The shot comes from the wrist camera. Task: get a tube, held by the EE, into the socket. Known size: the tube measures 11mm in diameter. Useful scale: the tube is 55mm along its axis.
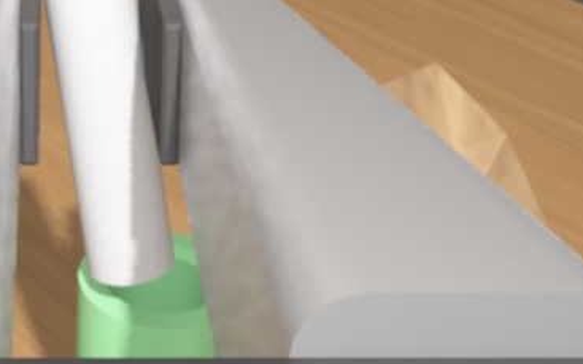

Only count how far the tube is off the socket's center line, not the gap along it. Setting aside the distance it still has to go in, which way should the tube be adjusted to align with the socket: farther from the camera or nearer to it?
Farther
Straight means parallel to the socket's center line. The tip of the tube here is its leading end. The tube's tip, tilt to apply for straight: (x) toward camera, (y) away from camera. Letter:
y
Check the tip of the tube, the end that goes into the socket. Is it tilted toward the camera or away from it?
Toward the camera
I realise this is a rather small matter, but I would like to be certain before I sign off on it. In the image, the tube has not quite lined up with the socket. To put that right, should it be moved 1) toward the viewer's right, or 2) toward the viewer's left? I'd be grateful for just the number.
1
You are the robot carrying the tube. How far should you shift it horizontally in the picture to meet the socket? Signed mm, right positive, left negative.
+4.0 mm
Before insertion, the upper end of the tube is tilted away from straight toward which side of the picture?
Left
